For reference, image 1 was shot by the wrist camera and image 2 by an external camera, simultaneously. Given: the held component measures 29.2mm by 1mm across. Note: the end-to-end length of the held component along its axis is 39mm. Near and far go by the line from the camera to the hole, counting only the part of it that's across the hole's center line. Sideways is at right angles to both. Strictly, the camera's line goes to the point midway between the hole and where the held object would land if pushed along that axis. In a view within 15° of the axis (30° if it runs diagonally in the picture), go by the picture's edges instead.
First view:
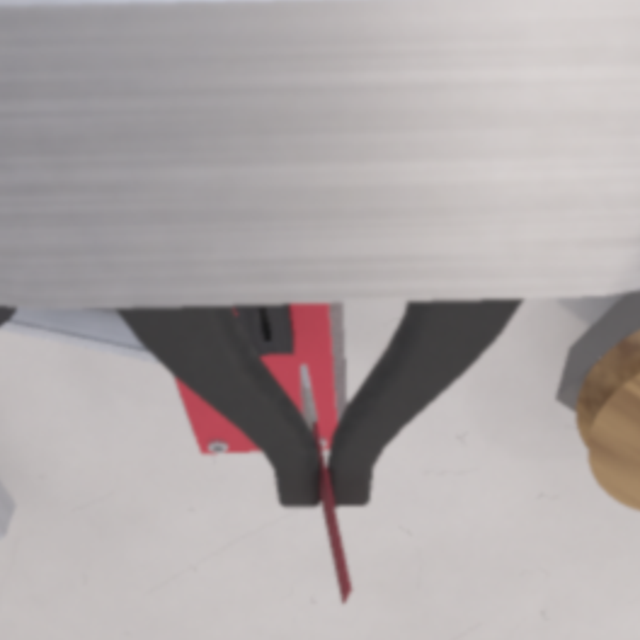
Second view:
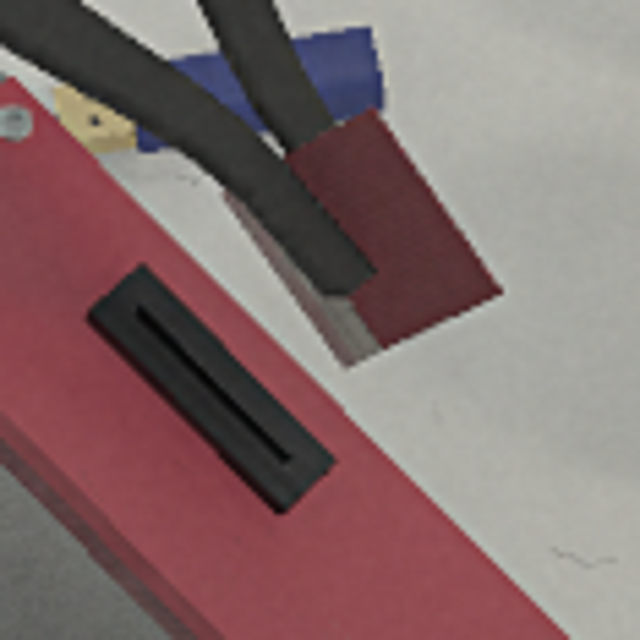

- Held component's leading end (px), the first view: [303, 391]
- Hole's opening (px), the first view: [260, 298]
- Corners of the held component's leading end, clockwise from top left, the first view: [300, 366], [306, 365], [306, 413], [301, 413]
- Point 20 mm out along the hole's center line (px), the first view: [258, 384]
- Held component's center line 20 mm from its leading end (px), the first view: [325, 496]
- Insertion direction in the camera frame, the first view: [-0.02, -0.90, 0.43]
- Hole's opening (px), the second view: [213, 384]
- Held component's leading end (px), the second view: [284, 280]
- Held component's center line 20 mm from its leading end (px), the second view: [361, 240]
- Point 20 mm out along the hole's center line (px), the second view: [243, 333]
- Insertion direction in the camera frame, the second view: [-0.22, 0.25, 0.94]
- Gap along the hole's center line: 22.9 mm
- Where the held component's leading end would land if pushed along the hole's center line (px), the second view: [248, 340]
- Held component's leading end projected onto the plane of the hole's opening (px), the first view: [302, 292]
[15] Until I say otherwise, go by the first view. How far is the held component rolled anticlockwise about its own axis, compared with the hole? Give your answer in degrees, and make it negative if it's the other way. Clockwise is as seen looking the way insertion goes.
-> -2
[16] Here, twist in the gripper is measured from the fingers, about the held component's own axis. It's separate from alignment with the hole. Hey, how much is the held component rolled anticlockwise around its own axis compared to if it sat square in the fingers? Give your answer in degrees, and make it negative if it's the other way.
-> -1
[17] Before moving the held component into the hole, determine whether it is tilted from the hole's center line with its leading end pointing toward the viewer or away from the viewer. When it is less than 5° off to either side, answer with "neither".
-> Toward
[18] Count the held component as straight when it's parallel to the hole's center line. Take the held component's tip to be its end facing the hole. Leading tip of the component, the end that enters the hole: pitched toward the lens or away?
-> Toward the lens
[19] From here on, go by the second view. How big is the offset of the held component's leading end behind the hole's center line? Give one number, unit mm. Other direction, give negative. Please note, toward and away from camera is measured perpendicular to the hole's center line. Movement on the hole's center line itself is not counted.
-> +8.5
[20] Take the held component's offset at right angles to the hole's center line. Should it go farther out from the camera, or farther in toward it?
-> Farther in toward the camera, 8.5 mm.
